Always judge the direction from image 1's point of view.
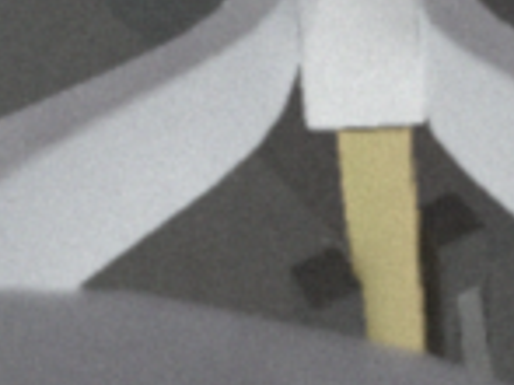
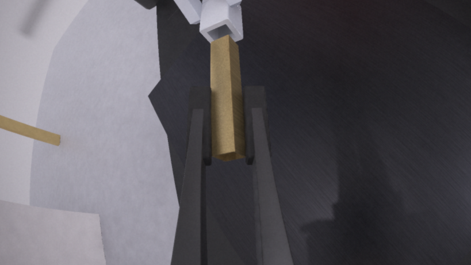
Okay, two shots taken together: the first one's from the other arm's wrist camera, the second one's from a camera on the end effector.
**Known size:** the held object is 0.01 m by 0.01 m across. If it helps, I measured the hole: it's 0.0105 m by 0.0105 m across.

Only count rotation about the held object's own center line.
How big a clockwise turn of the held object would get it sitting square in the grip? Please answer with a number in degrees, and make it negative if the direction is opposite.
-30
